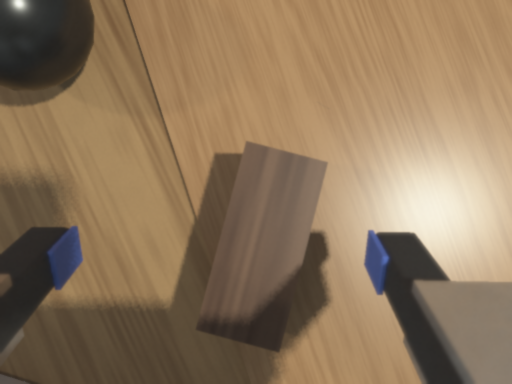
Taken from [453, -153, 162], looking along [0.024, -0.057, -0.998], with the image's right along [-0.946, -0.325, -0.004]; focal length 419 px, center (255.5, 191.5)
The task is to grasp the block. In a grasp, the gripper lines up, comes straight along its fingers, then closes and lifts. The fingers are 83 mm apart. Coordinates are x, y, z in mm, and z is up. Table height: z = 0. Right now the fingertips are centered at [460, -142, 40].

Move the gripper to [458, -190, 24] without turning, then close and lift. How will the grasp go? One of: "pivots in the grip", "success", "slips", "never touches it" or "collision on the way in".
never touches it
